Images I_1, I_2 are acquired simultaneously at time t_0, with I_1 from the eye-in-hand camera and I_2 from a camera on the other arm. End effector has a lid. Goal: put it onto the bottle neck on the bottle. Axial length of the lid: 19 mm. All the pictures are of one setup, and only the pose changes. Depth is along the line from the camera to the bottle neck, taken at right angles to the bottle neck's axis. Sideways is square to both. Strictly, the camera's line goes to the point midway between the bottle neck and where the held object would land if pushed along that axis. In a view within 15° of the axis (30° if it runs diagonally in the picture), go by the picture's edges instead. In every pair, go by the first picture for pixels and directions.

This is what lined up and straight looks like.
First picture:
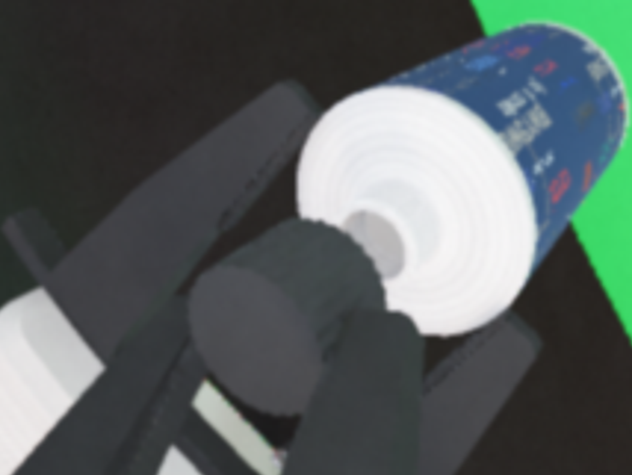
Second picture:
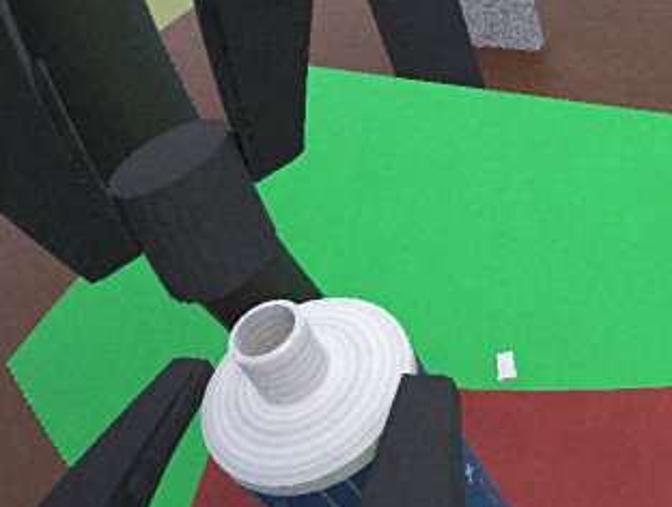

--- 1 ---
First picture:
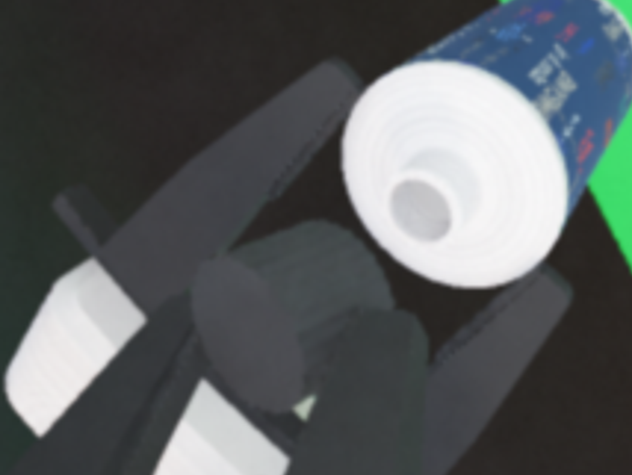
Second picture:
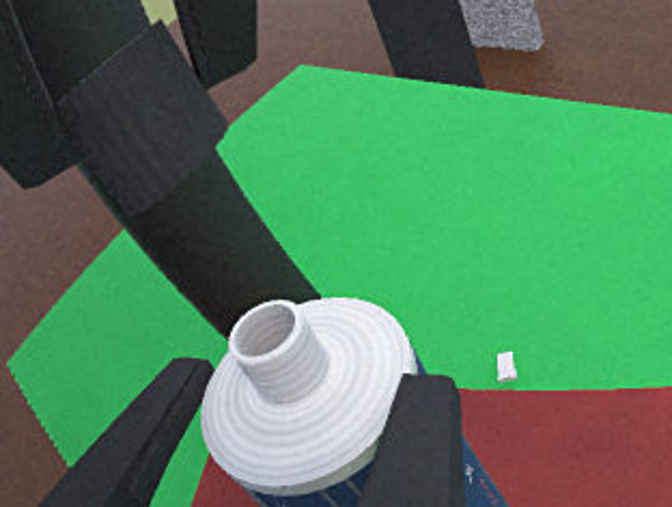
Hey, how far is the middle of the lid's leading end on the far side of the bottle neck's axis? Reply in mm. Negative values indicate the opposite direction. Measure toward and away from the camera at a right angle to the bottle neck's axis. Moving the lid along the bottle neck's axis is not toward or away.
-1.5
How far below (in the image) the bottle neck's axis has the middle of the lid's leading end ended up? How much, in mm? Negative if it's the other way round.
-0.7
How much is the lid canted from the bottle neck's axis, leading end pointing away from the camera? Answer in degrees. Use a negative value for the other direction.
-3
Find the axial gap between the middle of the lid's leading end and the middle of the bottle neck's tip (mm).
32.5 mm

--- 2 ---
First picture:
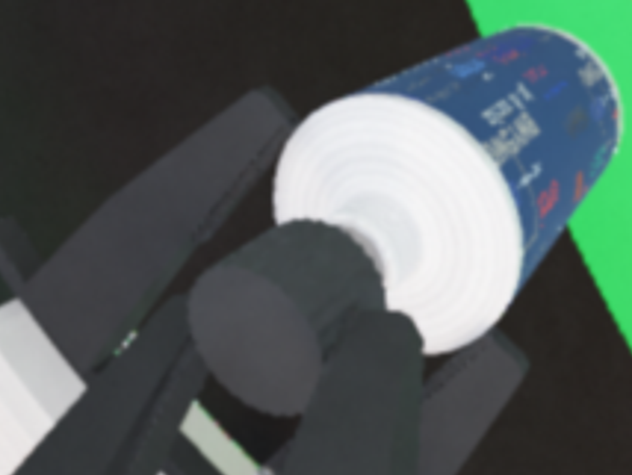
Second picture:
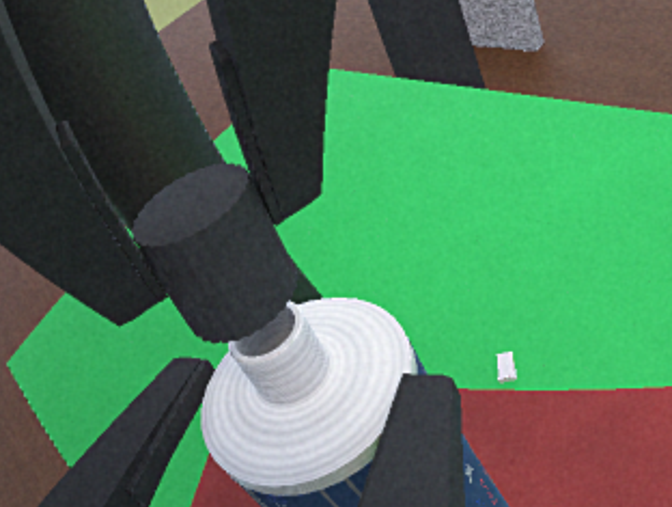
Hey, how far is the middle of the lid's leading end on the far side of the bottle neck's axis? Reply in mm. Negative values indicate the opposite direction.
0.3
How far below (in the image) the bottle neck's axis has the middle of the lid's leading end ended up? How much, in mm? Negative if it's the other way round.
0.2
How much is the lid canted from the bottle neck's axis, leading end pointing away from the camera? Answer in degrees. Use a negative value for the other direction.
0
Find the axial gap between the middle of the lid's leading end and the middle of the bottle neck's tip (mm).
8.2 mm

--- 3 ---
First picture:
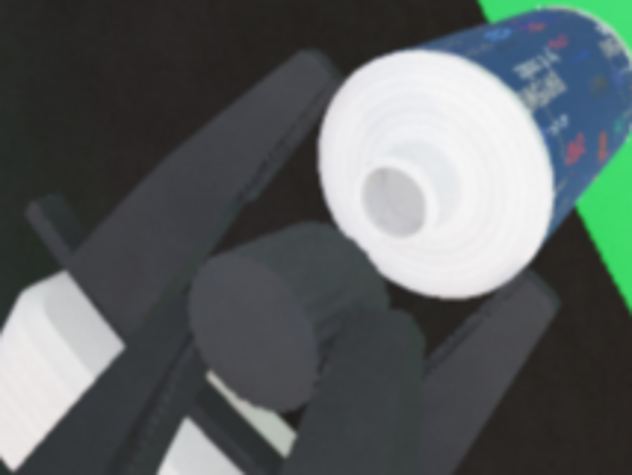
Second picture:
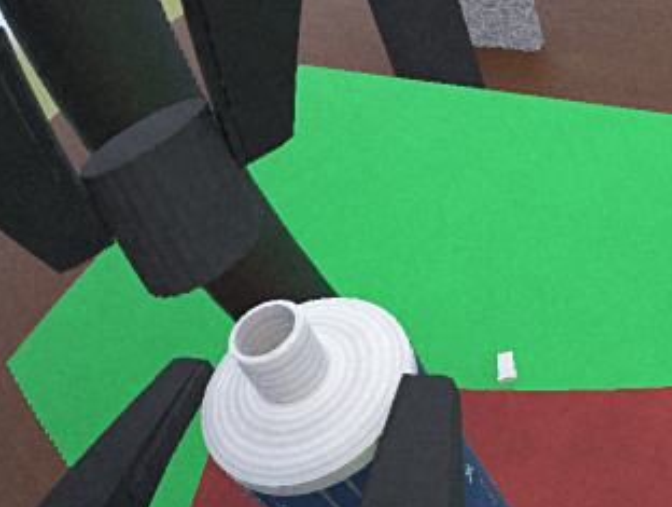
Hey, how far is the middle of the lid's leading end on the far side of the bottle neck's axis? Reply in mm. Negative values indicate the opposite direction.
5.0
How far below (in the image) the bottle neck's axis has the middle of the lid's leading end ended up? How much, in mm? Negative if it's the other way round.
5.2
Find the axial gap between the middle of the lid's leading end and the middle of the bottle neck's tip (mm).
22.4 mm

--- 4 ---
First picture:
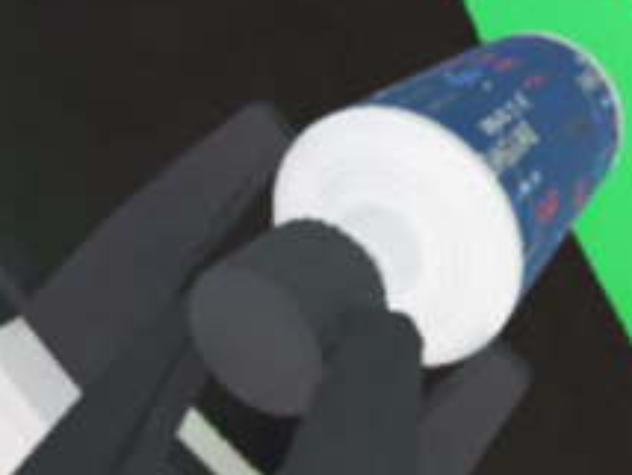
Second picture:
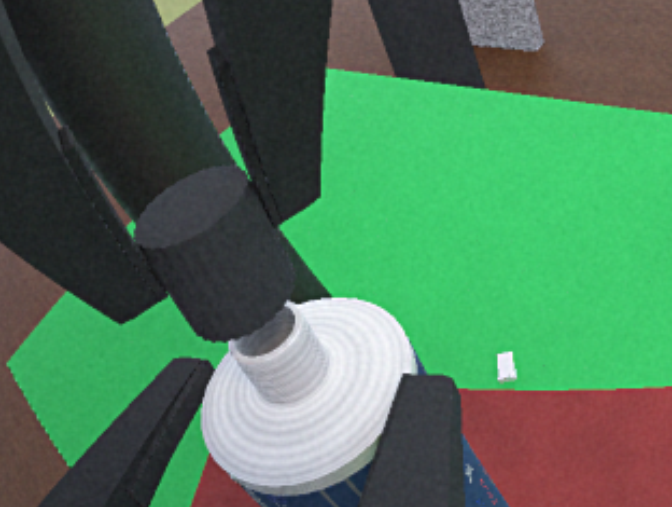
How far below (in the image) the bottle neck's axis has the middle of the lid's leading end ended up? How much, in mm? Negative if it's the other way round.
-1.4
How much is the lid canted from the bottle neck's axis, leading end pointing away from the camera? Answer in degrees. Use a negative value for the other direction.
-1
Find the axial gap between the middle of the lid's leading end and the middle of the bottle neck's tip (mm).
7.1 mm
